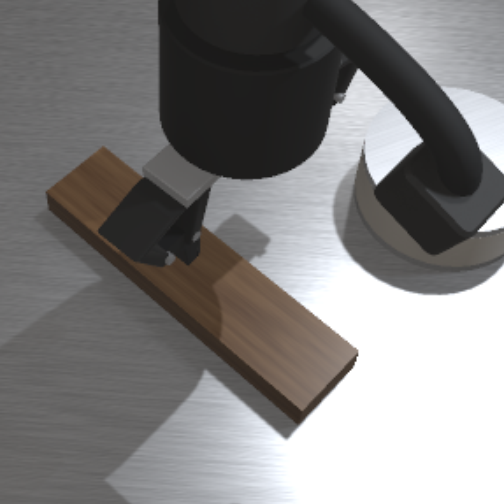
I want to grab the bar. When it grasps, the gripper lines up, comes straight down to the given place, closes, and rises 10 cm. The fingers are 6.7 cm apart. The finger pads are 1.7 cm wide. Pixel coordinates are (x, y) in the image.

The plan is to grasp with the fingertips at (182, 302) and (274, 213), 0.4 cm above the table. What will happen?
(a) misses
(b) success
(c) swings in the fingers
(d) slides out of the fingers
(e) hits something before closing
e
